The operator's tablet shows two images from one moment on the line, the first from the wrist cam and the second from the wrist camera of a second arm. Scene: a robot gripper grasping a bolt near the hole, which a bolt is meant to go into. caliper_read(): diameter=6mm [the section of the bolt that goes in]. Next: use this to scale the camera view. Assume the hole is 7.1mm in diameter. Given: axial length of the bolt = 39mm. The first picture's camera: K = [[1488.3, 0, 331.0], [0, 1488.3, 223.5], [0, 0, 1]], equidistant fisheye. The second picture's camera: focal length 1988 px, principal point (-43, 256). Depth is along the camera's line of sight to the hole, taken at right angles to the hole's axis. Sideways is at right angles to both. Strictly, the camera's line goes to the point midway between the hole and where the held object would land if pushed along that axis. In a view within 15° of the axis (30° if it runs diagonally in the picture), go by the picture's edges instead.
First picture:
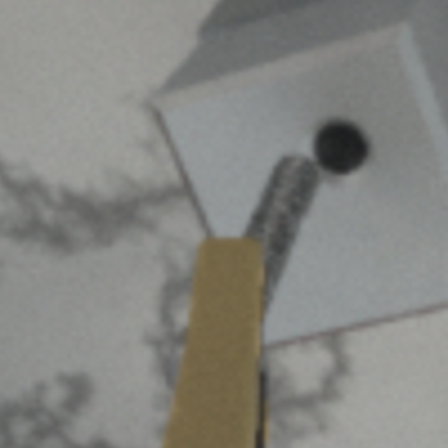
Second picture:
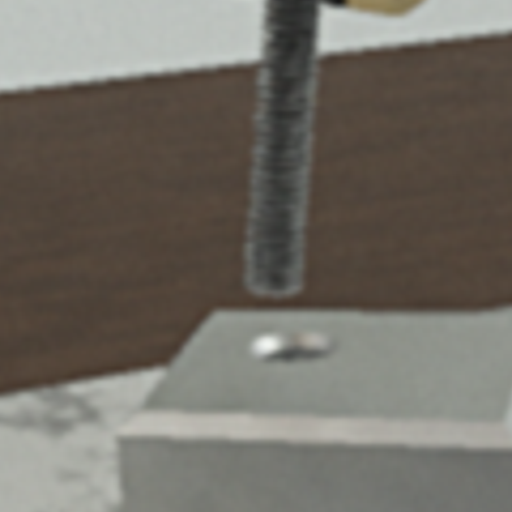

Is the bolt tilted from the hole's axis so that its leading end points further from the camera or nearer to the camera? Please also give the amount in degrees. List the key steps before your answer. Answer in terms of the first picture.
If it were straight, the bolt would be seen about 28° from end-on
It's seen about 36° from end-on
Its tail end leans 36 - 28 = 8° further from the camera, so its leading end points nearer to the camera
So: 8° nearer
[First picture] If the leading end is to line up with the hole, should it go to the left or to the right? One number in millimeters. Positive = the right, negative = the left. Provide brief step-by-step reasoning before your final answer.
Leading end at (298, 173), hole at (337, 152)
Gap along the axis ≈ 7.6 mm
Pushed straight in, it lands at (312, 148)
Its miss has a component of 23.2 px to the left
Scale that way ≈ 7.98 px/mm
Offset = 23.2 / 7.98 = 2.9 mm
So: +2.9
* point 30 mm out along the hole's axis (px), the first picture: (277, 260)
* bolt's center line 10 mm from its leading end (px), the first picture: (278, 219)
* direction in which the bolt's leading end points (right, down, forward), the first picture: [0.22, -0.56, 0.80]
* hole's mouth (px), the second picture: (294, 347)
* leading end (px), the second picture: (271, 285)
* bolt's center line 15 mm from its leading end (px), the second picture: (281, 147)
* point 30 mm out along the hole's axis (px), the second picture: (277, 66)
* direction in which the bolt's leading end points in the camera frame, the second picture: [-0.01, 0.93, 0.36]
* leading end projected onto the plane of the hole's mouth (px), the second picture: (276, 355)
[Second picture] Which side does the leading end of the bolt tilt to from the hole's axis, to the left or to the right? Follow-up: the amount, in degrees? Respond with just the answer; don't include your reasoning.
7° left
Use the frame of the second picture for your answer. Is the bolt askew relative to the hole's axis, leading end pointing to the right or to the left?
left
